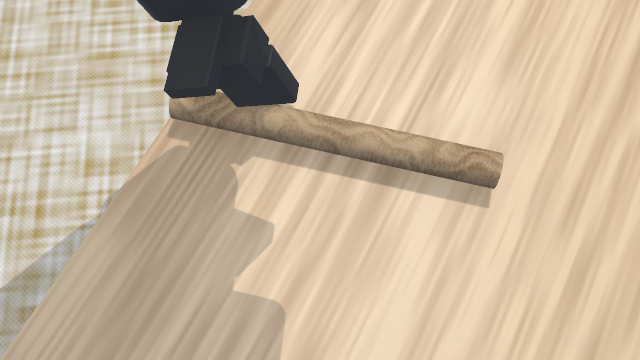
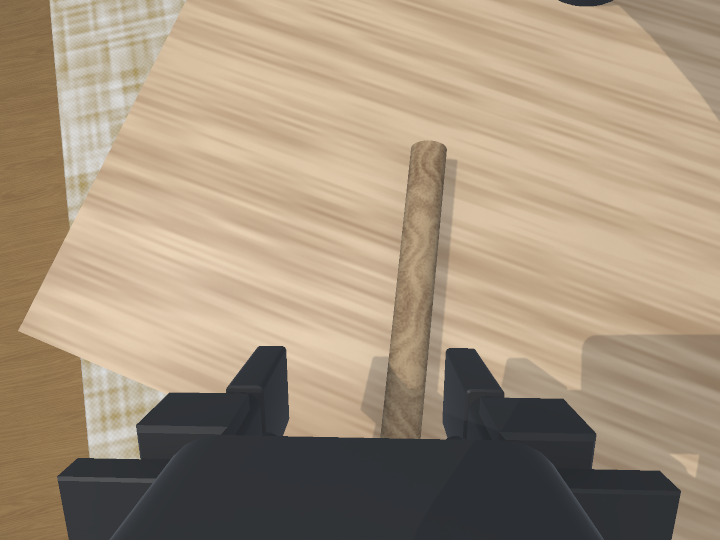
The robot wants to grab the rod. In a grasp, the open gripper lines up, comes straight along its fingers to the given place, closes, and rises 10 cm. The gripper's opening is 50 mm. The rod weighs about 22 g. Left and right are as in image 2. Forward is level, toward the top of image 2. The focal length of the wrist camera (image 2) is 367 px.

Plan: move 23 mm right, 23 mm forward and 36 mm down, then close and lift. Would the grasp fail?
Yes

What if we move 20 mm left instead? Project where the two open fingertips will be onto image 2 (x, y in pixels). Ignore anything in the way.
(227, 383) and (380, 386)

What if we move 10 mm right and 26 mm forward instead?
(320, 304) and (471, 306)
